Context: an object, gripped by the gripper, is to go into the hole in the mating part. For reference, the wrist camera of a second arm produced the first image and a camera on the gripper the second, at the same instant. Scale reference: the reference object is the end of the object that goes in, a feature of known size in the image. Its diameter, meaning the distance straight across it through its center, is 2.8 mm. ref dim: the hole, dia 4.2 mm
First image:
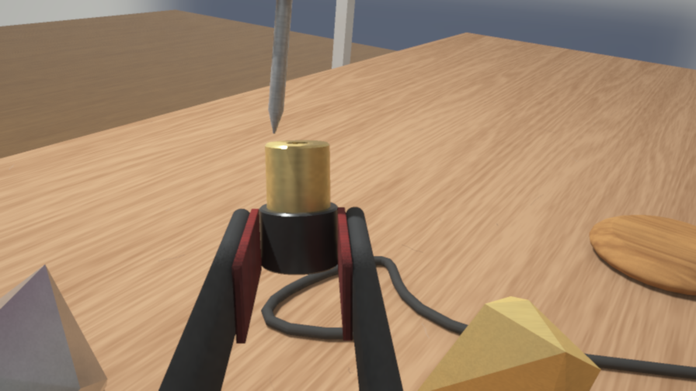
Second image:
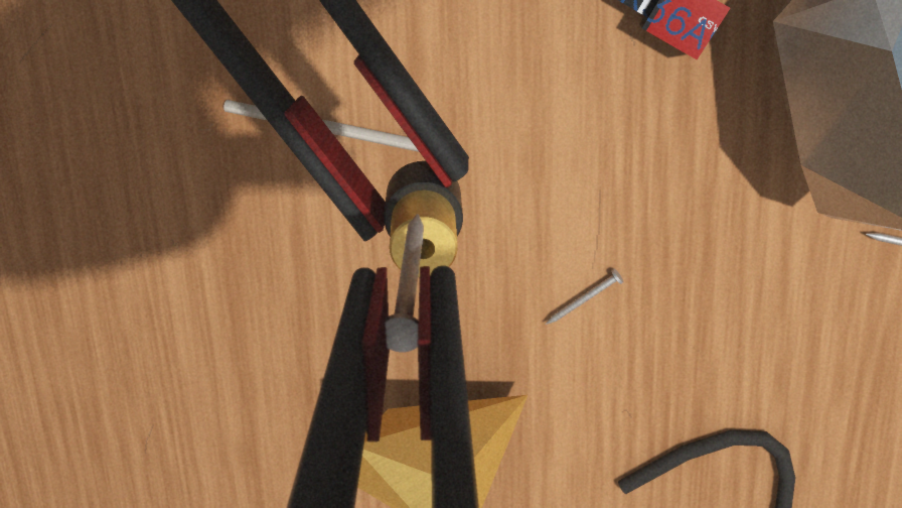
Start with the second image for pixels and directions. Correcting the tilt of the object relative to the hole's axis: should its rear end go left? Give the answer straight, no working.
No
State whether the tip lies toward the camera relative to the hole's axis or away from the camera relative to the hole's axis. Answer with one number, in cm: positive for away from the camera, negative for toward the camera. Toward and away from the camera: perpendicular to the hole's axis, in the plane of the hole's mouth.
-0.79
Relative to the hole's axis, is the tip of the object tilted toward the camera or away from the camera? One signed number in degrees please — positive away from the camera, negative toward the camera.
-5
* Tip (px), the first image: [274, 133]
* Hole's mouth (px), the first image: [297, 143]
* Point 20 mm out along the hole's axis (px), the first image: [294, 35]
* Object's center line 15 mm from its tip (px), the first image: [280, 48]
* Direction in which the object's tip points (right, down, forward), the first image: [-0.09, 0.99, 0.14]
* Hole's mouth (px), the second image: [423, 248]
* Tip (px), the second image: [417, 214]
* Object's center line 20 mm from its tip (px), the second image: [408, 280]
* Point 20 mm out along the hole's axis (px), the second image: [423, 306]
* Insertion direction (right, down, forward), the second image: [-0.03, -0.47, 0.88]
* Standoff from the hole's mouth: 0.24 cm
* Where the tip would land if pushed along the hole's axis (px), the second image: [417, 209]
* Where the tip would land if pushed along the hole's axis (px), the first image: [274, 147]
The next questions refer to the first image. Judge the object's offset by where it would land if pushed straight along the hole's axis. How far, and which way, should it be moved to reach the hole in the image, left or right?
4.2 mm right
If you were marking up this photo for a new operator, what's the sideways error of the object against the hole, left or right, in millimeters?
Left, 4.2 mm
